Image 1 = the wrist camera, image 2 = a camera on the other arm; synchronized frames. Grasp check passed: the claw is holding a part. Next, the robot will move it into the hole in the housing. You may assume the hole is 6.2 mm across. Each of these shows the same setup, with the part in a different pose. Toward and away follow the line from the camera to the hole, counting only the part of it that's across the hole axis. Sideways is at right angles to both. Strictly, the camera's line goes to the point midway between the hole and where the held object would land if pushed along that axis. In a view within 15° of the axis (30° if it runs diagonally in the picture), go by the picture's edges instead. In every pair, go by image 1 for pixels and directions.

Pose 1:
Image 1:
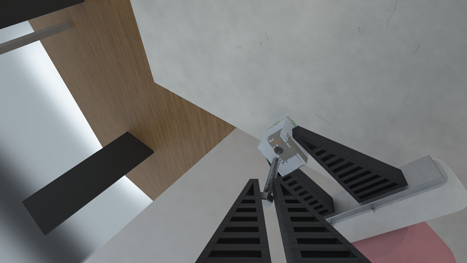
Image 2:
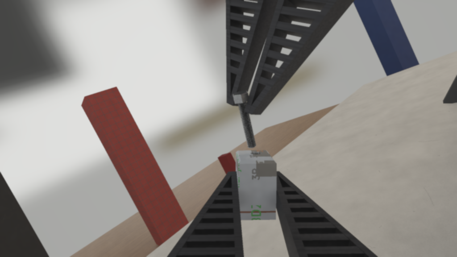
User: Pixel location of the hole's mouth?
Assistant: [278, 150]

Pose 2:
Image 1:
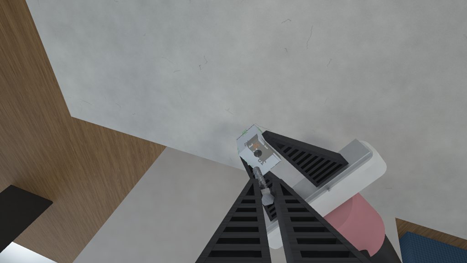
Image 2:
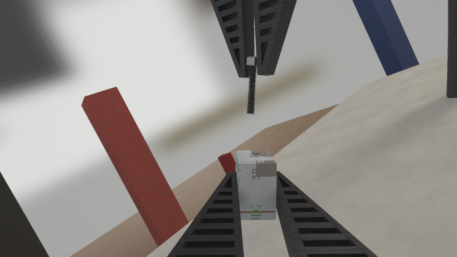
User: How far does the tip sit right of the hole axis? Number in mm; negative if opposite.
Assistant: -3.9
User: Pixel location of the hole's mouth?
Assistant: [257, 153]

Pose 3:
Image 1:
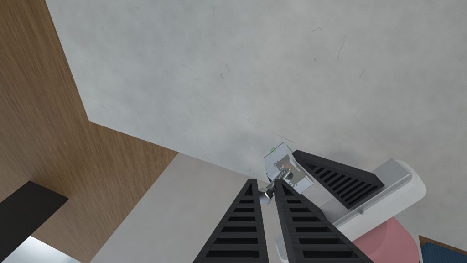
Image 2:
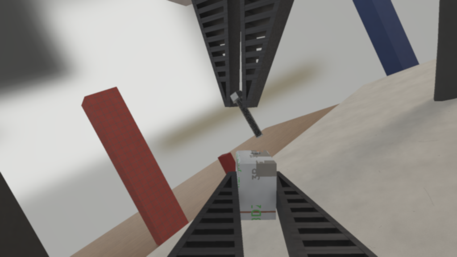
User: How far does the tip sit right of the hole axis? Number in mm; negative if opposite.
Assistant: -0.1
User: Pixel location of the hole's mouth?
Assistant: [288, 175]
